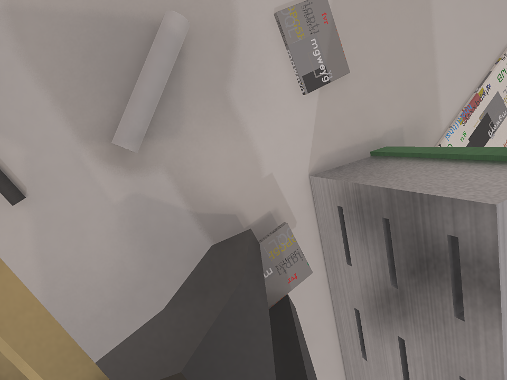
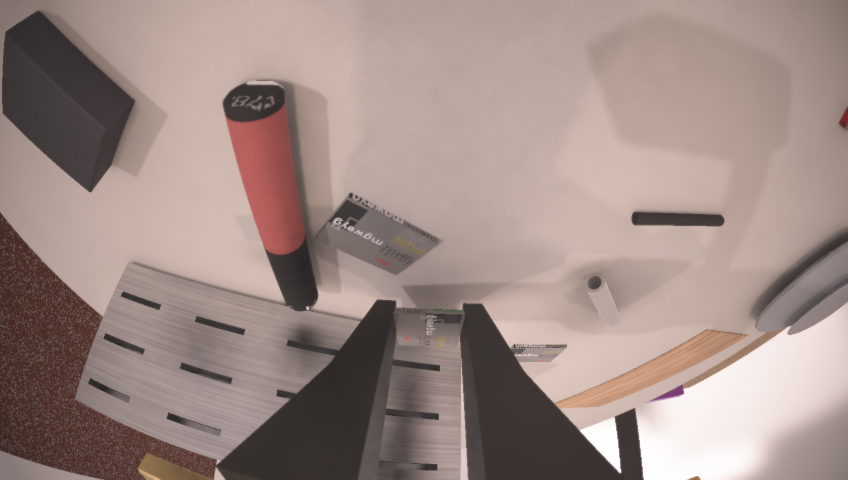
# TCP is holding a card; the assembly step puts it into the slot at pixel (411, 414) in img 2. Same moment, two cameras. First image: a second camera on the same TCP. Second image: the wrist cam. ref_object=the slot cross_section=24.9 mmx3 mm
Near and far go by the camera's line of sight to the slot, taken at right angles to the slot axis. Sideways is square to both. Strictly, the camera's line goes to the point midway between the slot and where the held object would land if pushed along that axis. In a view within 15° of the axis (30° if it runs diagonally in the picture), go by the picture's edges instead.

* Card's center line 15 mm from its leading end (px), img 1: [268, 271]
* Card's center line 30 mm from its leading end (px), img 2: [429, 313]
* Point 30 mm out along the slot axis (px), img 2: [432, 401]
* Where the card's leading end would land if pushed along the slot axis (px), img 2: [416, 357]
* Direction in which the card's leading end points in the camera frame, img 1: [0.79, -0.54, 0.30]
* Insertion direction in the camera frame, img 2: [-0.29, 0.60, 0.75]
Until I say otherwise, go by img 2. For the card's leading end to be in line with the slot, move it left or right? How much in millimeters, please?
Left, 1.9 mm
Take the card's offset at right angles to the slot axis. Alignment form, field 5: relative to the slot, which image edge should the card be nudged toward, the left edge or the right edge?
Left edge
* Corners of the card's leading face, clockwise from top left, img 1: [284, 221], [287, 222], [313, 272], [310, 270]
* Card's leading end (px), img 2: [427, 344]
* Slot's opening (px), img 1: [390, 253]
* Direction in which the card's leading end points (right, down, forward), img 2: [-0.02, 0.61, 0.79]
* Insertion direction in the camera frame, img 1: [0.89, -0.29, 0.36]
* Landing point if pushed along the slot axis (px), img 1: [338, 231]
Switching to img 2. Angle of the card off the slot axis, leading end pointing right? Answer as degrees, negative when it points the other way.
+16
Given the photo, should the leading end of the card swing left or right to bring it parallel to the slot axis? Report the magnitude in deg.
Left, 16°
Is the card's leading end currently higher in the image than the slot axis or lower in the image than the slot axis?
Higher
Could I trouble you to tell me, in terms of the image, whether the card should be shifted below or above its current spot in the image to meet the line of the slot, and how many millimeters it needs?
Below, 26.8 mm
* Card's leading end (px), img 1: [299, 247]
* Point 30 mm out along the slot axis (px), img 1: [314, 289]
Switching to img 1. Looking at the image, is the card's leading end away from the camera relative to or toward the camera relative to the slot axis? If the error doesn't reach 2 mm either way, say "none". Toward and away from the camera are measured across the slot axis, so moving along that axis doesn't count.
Away
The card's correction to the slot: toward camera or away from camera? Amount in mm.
Toward camera, 22.8 mm.
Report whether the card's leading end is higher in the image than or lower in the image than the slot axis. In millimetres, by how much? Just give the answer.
Higher, 14.2 mm
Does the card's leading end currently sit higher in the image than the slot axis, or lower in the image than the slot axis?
Higher
